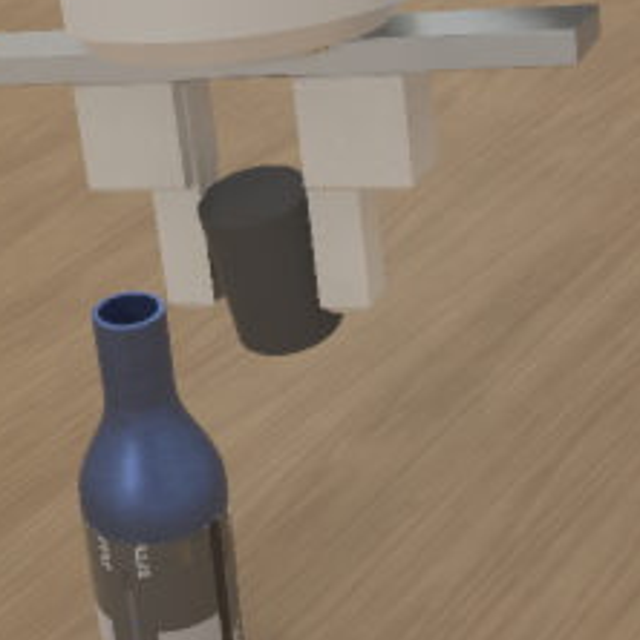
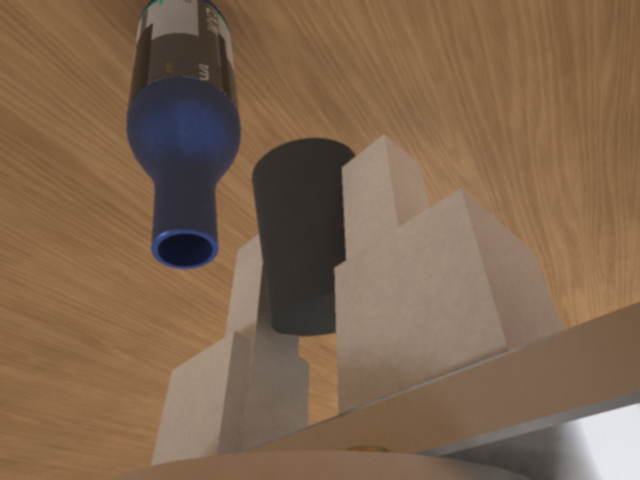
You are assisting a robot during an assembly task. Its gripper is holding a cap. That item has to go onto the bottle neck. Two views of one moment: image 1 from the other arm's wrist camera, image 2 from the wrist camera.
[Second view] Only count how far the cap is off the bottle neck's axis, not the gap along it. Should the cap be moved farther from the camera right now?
Yes
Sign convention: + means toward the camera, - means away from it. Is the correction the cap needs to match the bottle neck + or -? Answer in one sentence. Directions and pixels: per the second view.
The correction is -.
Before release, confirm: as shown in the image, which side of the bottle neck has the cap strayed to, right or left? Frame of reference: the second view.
Right
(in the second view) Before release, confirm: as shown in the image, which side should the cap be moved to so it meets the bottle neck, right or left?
Left
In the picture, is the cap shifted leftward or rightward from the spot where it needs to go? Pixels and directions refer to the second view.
It's shifted rightward.
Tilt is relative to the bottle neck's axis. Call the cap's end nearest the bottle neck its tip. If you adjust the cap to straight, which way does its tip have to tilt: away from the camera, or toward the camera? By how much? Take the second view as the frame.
Away from the camera, 11 degrees
